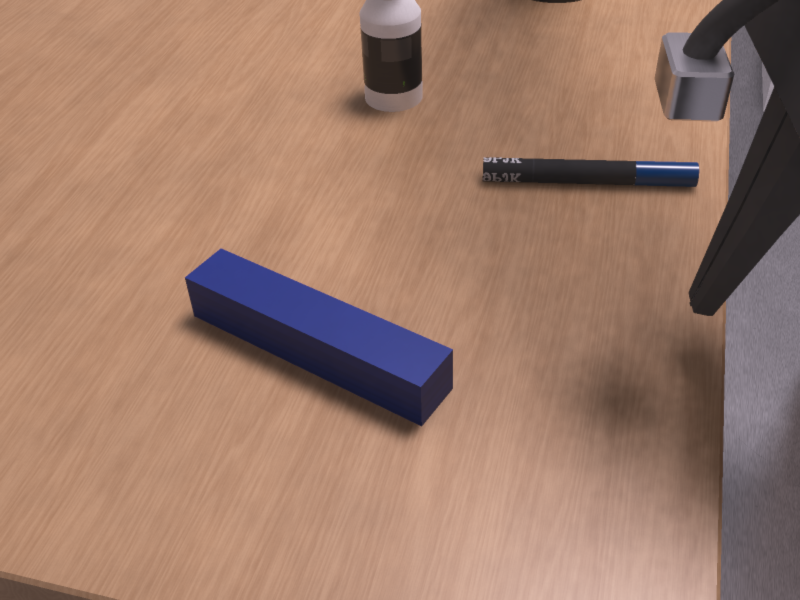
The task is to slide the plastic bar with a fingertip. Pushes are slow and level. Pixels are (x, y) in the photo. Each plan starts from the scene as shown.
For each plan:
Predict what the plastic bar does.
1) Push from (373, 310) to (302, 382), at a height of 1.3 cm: It slides, and turns clockwise by about 35° (seen from above).
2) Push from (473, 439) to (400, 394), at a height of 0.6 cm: It slides along with almost no turn.
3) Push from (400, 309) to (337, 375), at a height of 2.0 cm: It slides, and turns clockwise by about 30° (seen from above).
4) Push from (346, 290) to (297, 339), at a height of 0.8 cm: It slides, and turns counterclockwise by about 20° (seen from above).
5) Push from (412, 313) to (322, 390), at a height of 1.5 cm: It slides, and turns clockwise by about 35° (seen from above).
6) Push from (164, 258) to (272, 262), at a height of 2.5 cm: It slides, and turns clockwise by about 15° (seen from above).
